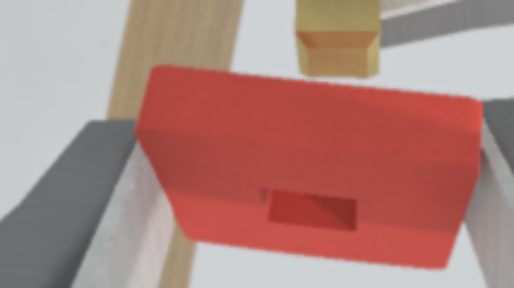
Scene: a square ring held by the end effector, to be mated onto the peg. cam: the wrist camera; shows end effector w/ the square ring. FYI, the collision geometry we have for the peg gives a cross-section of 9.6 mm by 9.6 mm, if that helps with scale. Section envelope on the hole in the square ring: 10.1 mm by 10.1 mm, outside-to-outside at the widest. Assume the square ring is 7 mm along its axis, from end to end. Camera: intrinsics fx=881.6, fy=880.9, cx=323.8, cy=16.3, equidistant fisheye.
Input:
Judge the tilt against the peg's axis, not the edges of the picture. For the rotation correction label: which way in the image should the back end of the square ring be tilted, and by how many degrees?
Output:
Right, 6°
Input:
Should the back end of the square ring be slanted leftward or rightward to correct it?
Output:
It should be slanted rightward.
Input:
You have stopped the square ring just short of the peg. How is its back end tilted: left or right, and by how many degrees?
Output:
Left, 6°
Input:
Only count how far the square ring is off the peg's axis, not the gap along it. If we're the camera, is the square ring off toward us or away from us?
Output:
away from us
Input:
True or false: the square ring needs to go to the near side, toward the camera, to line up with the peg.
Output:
True
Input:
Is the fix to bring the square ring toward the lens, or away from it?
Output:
Toward the lens, 1.5 mm.
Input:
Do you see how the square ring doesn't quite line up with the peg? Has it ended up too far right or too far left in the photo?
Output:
It's ended up too far left.
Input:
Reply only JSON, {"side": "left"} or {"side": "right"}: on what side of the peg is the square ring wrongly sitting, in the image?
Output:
{"side": "left"}
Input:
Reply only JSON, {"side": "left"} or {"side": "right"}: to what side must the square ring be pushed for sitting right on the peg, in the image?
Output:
{"side": "right"}
